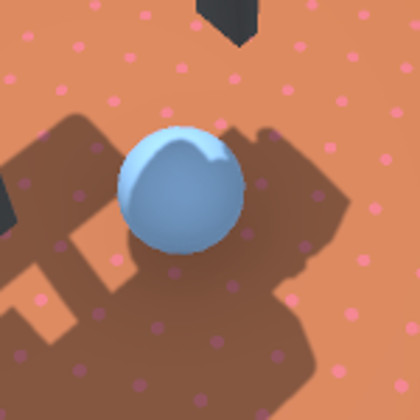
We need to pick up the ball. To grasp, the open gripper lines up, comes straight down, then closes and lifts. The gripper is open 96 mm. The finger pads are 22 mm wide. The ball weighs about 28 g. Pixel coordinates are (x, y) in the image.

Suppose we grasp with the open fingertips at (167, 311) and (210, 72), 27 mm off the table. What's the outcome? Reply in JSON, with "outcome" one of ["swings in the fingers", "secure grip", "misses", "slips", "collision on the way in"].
{"outcome": "secure grip"}
